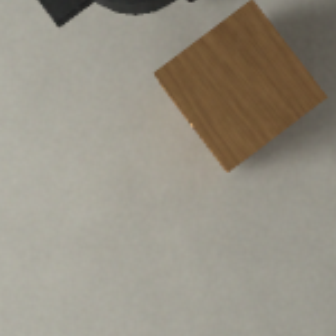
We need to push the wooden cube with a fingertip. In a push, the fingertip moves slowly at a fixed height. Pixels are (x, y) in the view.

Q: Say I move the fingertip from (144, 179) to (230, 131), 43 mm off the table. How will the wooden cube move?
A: It slides, and turns counterclockwise by about 10° (seen from above).
